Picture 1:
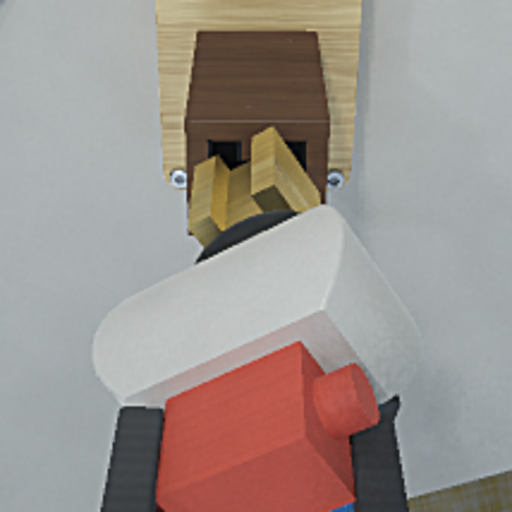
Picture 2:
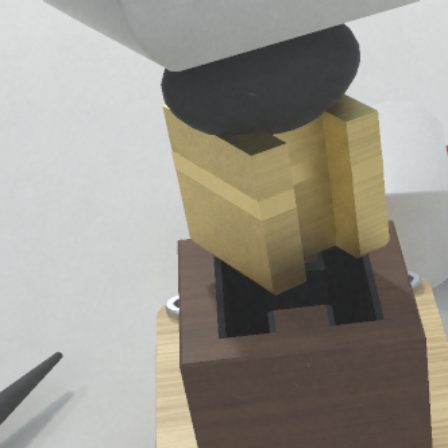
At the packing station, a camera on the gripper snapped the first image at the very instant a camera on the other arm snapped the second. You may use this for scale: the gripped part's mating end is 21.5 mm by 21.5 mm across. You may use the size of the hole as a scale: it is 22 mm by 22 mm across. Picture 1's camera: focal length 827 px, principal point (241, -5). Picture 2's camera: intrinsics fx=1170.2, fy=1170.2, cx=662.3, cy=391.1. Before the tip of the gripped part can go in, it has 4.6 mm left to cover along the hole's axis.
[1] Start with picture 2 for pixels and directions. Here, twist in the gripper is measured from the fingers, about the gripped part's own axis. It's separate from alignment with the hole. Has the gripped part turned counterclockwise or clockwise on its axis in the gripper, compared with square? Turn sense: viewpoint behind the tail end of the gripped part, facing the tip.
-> counterclockwise
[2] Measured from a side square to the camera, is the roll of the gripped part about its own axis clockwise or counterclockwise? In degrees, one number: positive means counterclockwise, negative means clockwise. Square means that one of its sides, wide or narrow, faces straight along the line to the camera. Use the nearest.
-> 32
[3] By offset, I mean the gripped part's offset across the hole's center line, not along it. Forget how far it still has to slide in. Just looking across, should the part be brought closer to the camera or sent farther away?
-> closer
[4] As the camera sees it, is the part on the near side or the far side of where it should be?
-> the far side
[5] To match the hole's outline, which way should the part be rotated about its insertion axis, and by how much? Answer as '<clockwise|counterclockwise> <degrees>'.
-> clockwise 32
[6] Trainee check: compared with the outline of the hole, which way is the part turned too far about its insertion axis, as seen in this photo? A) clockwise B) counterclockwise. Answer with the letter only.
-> B
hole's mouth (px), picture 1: (256, 181)
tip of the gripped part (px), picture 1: (257, 177)
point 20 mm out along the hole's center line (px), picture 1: (256, 236)
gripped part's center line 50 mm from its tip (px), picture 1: (256, 340)
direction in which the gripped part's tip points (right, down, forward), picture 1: [0.02, -0.39, 0.92]
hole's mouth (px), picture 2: (296, 285)
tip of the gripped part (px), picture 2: (291, 244)
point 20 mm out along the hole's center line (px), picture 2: (280, 171)
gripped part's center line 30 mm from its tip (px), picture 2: (264, 61)
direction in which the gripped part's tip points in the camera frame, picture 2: [-0.07, 0.79, 0.61]
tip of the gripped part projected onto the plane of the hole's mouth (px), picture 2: (294, 269)
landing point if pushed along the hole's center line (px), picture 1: (257, 165)
